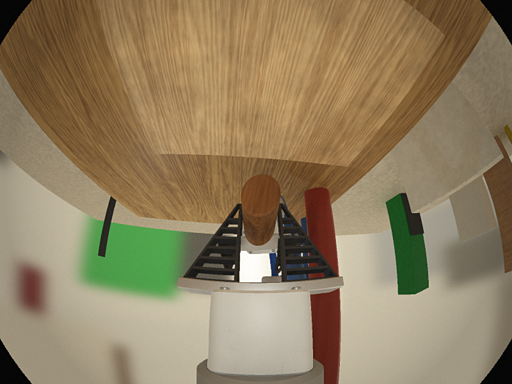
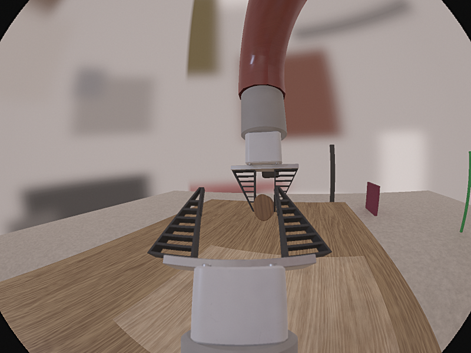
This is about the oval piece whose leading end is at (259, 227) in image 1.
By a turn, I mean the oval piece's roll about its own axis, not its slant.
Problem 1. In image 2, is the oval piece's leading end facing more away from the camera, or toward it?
toward

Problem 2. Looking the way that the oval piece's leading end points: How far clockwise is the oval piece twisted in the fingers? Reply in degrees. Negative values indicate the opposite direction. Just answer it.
9
